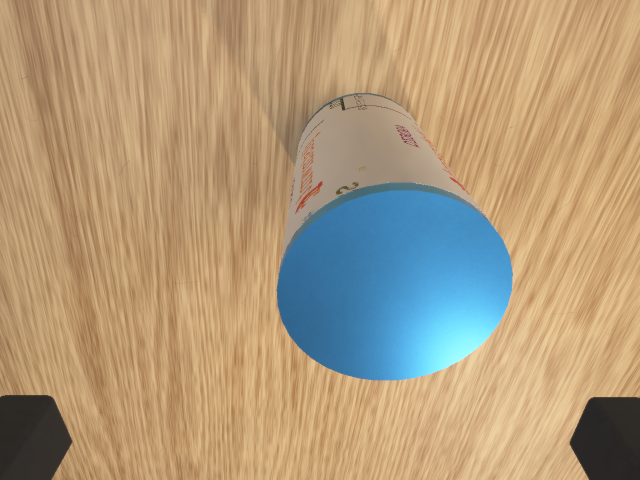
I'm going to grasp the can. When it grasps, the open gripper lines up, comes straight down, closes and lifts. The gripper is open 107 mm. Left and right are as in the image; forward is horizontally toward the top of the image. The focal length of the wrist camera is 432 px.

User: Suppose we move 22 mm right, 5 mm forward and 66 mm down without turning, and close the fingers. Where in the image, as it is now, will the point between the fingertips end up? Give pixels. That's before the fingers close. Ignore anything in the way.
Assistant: (386, 242)

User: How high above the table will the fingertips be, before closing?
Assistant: 94 mm

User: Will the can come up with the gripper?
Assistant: Yes.
